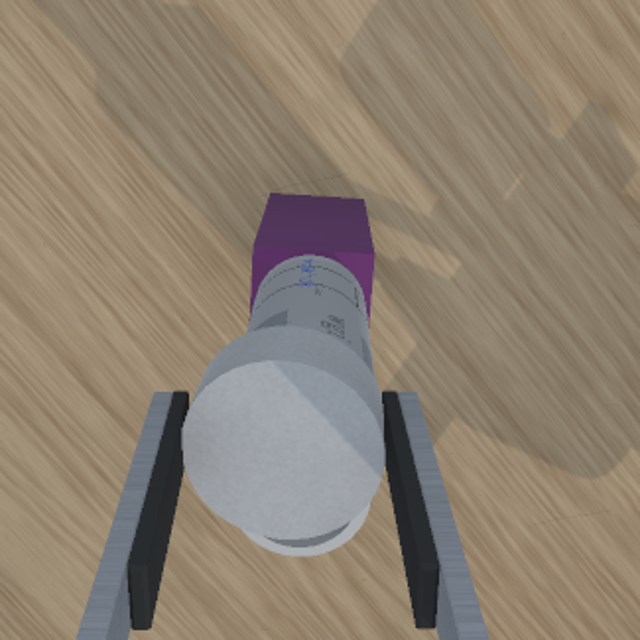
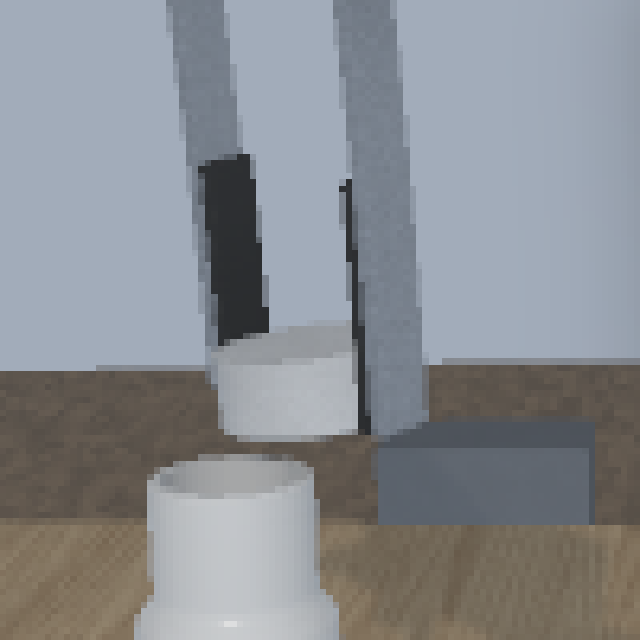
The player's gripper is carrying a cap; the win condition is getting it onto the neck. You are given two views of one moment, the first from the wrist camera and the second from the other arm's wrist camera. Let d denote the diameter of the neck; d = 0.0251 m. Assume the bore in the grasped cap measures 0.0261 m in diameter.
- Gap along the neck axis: 5.1 mm
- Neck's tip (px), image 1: (298, 495)
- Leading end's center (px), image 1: (289, 410)
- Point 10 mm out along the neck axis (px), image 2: (225, 409)
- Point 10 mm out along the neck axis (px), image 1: (295, 533)
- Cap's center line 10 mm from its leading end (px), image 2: (309, 351)
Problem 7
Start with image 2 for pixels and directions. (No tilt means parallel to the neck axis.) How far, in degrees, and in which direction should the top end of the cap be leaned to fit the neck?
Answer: 4° to the right
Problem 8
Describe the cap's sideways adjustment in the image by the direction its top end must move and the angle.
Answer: Right, 4°
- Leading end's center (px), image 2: (317, 416)
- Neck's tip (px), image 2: (229, 475)
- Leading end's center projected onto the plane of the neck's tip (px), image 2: (319, 449)
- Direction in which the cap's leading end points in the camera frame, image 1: [0.10, -0.27, 0.96]
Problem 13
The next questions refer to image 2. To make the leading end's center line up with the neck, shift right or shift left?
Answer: Left
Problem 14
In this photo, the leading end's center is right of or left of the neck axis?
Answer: Right
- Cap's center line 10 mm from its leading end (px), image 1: (282, 447)
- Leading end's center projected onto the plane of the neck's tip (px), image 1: (291, 395)
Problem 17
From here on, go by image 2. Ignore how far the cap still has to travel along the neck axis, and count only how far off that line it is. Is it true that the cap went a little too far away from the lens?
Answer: Yes
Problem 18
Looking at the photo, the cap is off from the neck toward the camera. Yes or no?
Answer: No
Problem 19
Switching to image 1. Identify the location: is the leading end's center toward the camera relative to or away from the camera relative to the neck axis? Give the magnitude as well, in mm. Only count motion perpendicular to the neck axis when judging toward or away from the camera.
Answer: Toward, 18.7 mm
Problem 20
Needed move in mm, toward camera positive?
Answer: -18.7 mm
